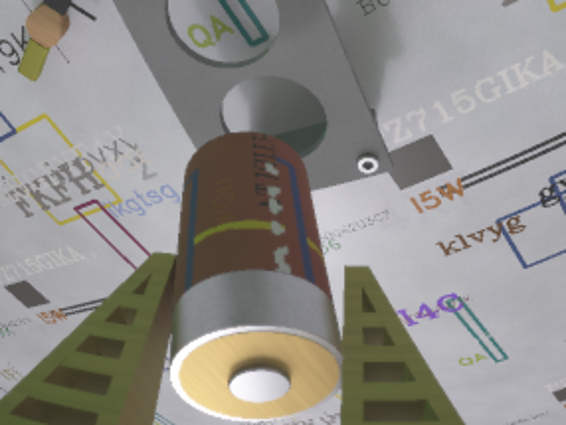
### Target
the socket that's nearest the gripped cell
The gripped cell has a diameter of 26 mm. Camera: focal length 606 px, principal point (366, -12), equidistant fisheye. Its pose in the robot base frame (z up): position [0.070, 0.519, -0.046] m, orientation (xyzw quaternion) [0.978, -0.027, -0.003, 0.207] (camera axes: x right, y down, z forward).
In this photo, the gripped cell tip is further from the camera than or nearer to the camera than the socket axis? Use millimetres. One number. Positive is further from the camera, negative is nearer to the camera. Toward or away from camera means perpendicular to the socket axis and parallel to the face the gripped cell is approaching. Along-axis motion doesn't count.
-4.9
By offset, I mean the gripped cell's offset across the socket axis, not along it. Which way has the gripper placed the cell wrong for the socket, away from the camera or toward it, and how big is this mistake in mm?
Toward the camera, 4.9 mm.
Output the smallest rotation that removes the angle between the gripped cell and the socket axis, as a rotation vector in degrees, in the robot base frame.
[4, -11, 0]
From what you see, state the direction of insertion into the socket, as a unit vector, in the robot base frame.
[0.00, 0.00, -1.00]
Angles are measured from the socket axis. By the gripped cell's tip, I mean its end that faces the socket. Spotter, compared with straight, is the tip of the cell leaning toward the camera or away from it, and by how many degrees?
Away from the camera, 8°
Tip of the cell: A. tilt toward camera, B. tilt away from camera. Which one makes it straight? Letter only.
A
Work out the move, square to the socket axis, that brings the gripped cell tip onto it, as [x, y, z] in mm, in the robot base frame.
[1.4, -5.6, 0.0]
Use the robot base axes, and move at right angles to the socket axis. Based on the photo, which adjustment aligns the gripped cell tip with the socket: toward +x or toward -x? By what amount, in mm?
1.4 mm +x
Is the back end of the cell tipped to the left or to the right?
right
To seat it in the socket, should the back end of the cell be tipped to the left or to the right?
left
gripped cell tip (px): (246, 182)
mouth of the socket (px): (273, 121)
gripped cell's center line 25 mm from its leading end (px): (250, 265)
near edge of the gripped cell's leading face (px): (255, 131)
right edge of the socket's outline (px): (325, 133)
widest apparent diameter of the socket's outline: 108 px
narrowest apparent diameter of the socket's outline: 85 px
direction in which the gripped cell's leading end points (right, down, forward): [-0.19, -0.32, 0.93]
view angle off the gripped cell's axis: 37°
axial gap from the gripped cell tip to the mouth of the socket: 29.3 mm
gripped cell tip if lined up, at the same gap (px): (256, 201)
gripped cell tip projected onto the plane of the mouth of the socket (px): (264, 103)
